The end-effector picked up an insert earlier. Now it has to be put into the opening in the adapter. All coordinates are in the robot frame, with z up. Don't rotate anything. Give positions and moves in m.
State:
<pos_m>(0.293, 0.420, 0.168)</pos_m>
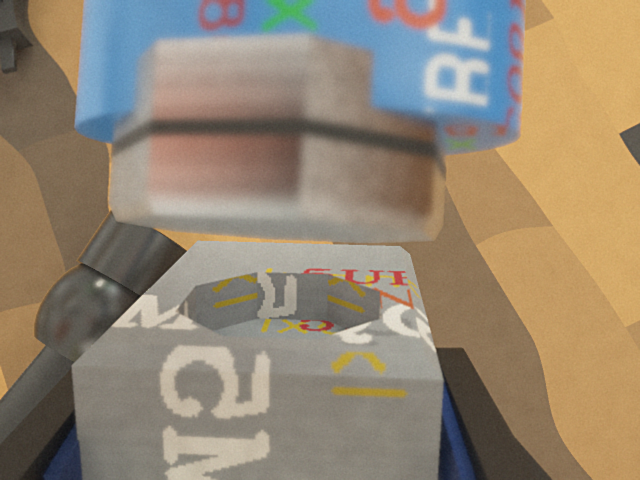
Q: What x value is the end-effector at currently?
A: 0.293 m
